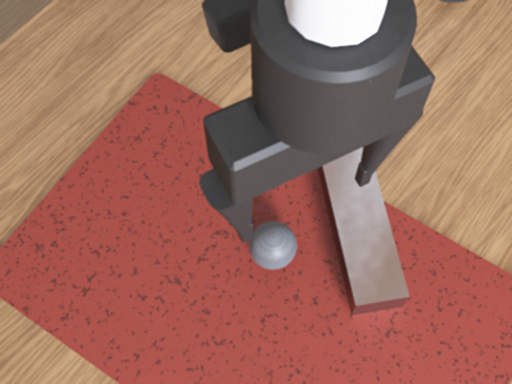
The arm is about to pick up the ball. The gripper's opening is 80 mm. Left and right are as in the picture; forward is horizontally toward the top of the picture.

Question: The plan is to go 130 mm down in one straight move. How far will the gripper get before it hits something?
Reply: About 118 mm
